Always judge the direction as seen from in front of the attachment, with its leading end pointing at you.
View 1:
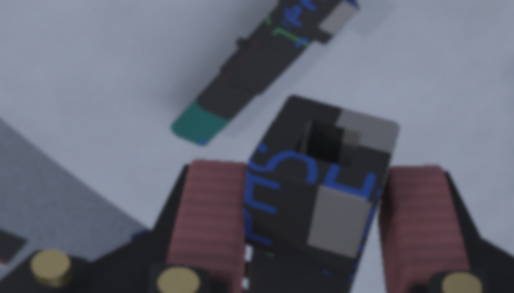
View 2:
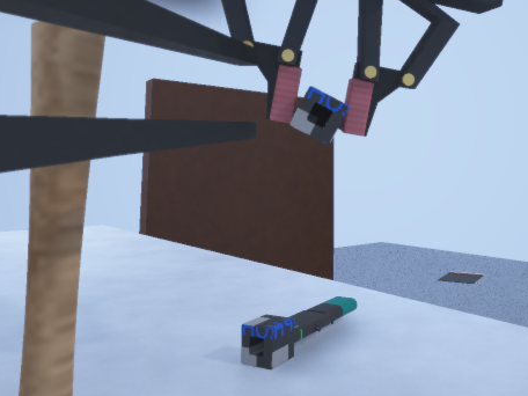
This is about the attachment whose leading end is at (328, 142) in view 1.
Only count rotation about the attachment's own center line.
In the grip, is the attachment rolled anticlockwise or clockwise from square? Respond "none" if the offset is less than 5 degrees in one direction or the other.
clockwise
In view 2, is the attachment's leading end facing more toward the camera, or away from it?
toward
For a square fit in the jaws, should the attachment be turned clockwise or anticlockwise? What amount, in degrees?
anticlockwise, 18 degrees
